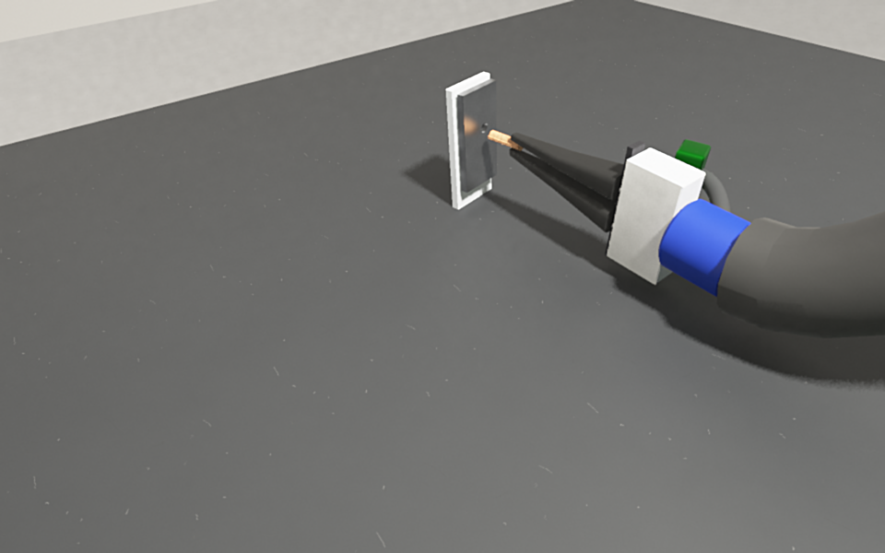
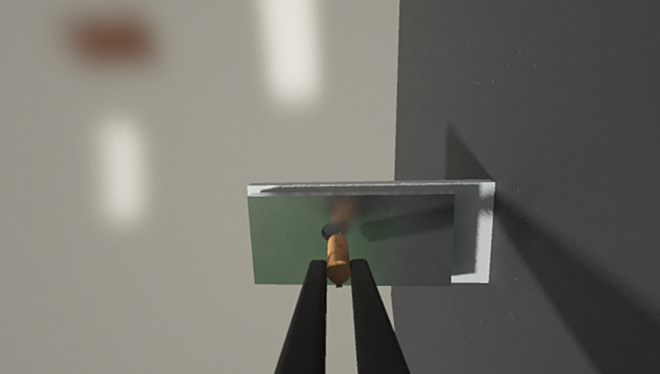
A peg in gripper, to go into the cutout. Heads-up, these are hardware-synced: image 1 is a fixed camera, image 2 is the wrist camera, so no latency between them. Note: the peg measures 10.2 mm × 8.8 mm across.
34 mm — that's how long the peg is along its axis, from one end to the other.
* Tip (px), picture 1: (491, 134)
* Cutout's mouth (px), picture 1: (484, 127)
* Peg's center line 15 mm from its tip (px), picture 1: (504, 139)
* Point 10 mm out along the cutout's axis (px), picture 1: (492, 130)
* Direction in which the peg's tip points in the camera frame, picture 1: [-0.78, -0.41, 0.48]
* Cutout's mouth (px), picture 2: (330, 232)
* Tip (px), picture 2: (337, 243)
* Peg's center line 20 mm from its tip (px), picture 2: (338, 258)
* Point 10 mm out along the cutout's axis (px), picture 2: (328, 239)
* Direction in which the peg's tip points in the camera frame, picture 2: [0.01, -0.15, 0.99]
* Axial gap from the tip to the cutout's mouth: 10.2 mm
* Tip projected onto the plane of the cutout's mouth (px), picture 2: (339, 235)
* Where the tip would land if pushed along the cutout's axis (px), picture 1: (483, 132)
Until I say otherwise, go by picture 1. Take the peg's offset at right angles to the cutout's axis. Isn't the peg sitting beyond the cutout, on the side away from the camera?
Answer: Yes
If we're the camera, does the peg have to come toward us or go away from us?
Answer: toward us
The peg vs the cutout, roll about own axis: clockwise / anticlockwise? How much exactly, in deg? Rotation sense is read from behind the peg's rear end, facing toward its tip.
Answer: 0°
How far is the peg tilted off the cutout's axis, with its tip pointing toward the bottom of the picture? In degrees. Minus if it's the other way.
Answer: -2
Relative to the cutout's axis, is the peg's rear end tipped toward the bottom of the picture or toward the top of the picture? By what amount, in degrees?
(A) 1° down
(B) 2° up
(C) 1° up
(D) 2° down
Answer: D
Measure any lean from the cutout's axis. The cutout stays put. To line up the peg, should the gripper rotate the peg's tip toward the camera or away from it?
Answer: Rotate the tip 5° away from the camera.
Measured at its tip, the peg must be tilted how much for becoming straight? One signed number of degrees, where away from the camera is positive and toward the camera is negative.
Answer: +5°
